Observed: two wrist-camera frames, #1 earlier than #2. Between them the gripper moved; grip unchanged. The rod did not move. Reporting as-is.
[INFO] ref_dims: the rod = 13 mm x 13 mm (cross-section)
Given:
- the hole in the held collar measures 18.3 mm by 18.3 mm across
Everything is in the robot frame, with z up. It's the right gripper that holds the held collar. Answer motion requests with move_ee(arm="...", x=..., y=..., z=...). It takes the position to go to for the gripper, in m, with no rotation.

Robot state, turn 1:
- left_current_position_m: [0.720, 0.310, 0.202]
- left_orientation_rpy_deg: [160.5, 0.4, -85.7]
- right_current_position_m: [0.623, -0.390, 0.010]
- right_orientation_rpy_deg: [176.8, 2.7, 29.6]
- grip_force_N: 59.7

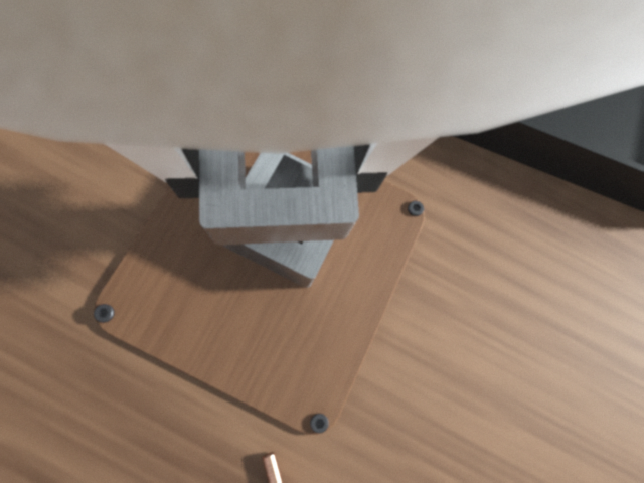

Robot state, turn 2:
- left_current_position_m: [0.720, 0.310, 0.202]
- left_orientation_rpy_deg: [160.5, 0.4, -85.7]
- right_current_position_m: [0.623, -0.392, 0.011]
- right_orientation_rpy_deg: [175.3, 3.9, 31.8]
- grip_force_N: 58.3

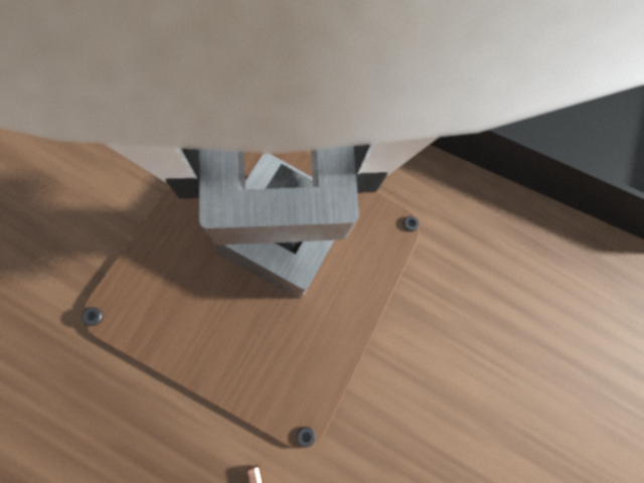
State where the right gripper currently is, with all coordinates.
[0.623, -0.392, 0.011]

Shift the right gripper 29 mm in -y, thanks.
move_ee(arm="right", x=0.623, y=-0.421, z=0.011)
